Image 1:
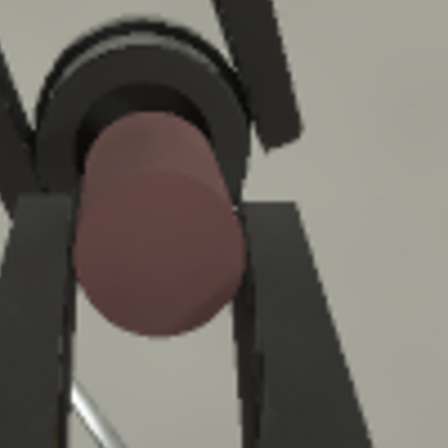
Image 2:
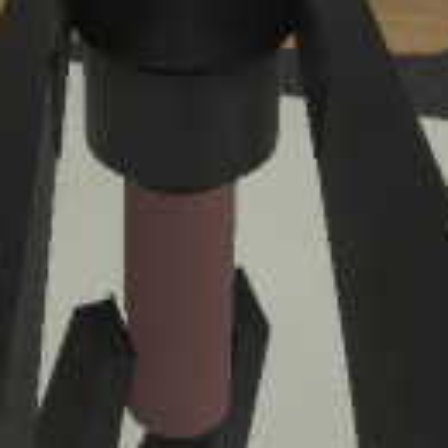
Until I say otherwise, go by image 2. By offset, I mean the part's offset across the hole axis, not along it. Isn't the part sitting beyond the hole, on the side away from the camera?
Yes
